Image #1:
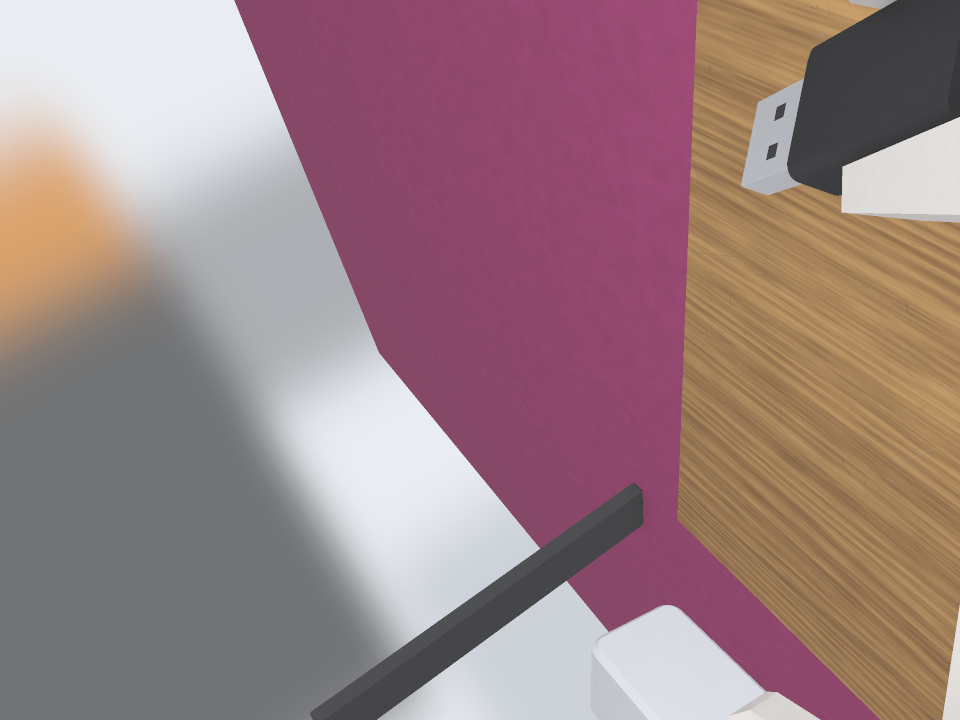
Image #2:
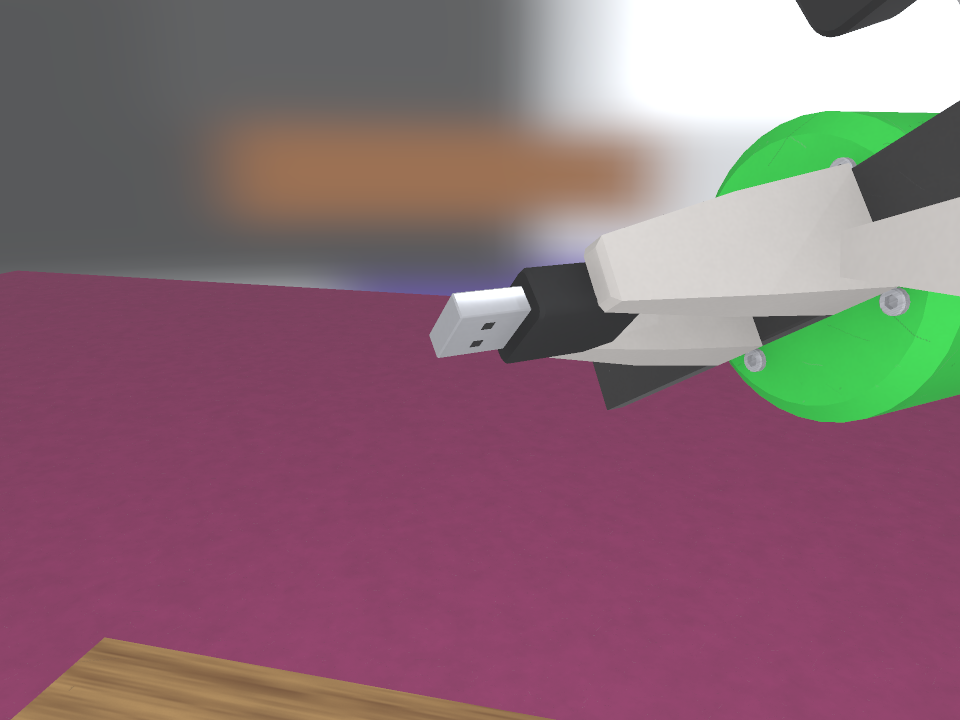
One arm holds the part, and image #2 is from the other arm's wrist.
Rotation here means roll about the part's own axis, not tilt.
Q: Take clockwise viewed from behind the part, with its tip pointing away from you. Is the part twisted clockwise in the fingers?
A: yes
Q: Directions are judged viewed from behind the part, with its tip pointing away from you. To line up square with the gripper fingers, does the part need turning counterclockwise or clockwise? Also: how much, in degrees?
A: 12° counterclockwise
